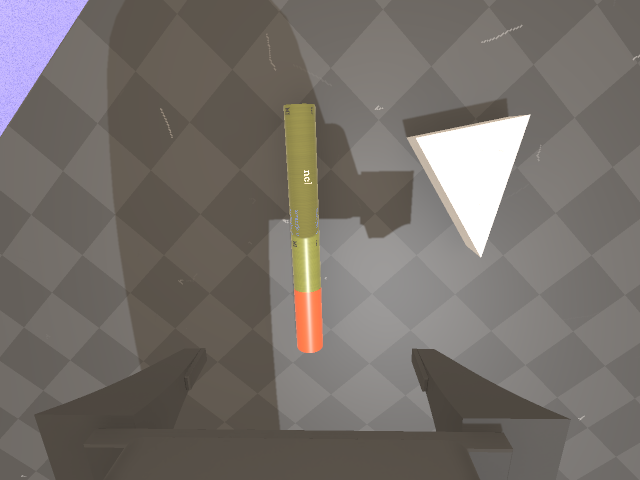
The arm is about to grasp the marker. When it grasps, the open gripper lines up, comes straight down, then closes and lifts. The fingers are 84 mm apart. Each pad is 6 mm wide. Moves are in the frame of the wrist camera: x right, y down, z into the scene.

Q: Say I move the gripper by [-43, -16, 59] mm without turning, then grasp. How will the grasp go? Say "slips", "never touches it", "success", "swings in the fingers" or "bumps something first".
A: bumps something first

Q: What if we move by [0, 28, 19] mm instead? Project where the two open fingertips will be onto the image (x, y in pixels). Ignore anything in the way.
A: [220, 400] and [400, 401]

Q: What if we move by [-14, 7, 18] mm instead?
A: [189, 356] and [370, 357]

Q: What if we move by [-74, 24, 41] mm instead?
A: [93, 372] and [249, 372]

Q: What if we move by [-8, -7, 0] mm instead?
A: [187, 337] and [391, 338]

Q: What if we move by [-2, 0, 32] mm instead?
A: [222, 332] and [389, 332]

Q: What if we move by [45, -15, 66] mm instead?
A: [316, 293] and [457, 292]

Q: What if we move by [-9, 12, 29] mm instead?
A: [207, 357] and [376, 358]

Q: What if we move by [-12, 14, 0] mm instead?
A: [176, 388] and [381, 389]
